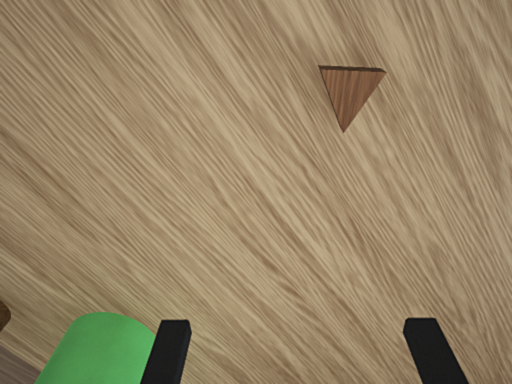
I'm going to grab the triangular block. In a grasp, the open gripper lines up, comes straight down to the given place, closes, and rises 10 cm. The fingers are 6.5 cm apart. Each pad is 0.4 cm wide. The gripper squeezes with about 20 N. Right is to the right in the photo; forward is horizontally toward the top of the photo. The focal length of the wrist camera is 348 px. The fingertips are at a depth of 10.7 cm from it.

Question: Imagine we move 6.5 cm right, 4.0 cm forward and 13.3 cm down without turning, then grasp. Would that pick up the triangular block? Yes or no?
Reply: No

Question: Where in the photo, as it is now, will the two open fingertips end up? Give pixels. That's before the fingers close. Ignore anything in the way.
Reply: [341, 94] and [456, 89]

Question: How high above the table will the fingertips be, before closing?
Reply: 1.2 cm

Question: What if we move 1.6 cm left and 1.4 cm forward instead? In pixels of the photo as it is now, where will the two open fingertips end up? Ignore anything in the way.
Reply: [132, 291] and [356, 288]

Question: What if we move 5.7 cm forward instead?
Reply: [168, 160] and [456, 150]

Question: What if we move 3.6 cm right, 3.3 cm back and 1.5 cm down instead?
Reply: [295, 356] and [466, 356]

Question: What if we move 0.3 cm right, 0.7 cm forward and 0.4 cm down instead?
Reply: [199, 301] and [412, 298]
